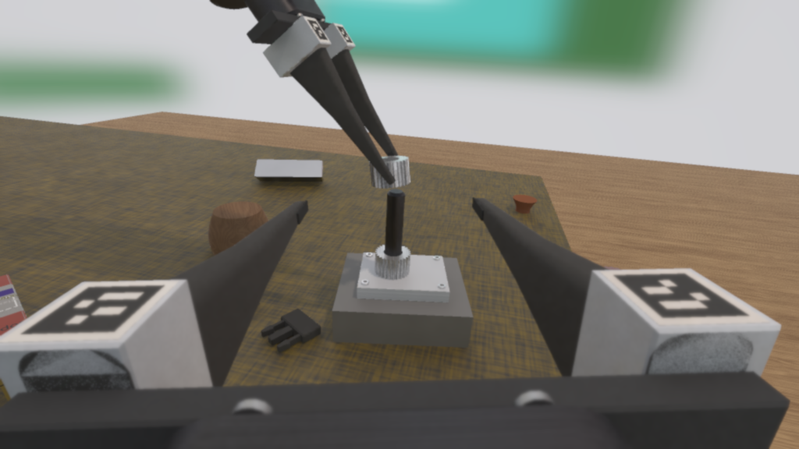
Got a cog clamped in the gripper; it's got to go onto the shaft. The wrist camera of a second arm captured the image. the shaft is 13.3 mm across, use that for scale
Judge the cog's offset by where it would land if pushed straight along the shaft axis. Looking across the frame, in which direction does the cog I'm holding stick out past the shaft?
To the left.
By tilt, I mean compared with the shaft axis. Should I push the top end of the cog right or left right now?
Right
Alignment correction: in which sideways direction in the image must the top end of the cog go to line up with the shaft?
Right
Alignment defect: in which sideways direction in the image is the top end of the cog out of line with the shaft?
Left
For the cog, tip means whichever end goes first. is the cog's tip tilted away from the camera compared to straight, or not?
no
